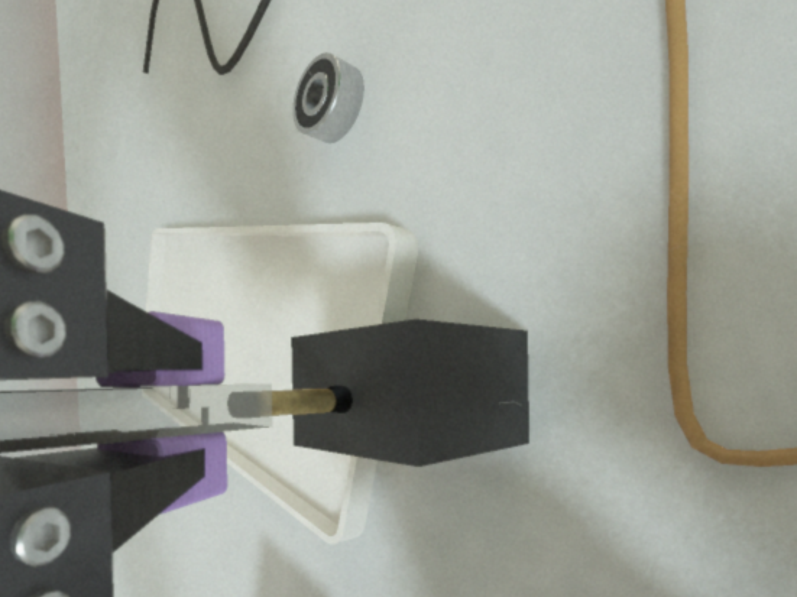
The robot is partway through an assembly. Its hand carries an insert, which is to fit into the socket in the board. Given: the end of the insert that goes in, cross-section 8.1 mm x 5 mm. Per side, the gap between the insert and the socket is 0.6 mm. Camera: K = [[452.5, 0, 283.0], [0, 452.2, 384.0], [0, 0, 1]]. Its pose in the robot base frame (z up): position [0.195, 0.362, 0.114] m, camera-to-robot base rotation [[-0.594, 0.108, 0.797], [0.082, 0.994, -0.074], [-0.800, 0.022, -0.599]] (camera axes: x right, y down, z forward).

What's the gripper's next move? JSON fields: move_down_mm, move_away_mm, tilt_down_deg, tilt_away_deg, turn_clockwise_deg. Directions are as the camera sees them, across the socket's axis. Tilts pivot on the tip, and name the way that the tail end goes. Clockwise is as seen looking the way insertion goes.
{"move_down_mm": 0.0, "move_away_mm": 0.0, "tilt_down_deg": 0, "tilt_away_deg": 0, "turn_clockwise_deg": 0}

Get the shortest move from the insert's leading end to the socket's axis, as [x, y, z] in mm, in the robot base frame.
[0.0, 0.0, 0.0]

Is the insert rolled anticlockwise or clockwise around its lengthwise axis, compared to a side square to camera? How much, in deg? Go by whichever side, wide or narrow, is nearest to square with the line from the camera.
clockwise, 4°

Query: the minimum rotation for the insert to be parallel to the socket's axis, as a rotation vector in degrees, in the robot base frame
[0, 0, 0]
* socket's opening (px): (337,399)
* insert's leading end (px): (323,400)
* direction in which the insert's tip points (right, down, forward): [0.80, -0.02, 0.60]
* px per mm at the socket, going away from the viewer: 3.1
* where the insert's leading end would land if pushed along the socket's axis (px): (337,399)
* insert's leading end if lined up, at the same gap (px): (323,400)
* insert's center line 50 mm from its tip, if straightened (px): (75,414)
